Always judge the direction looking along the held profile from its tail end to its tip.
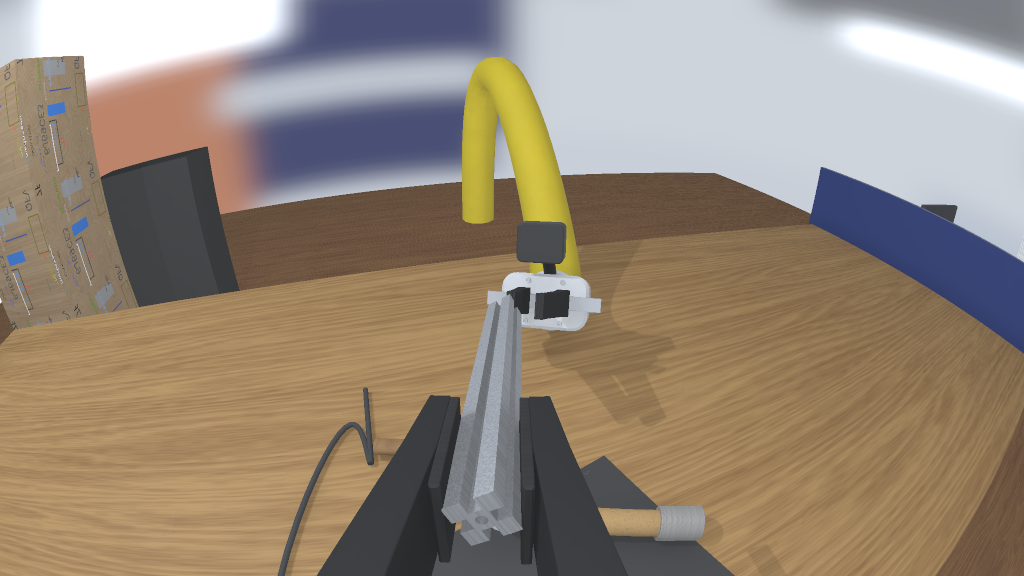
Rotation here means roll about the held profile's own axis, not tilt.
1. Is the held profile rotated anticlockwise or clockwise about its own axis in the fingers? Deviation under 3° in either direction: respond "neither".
Anticlockwise
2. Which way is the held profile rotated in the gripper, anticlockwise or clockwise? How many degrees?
Anticlockwise, 28°
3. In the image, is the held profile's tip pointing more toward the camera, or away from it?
Away
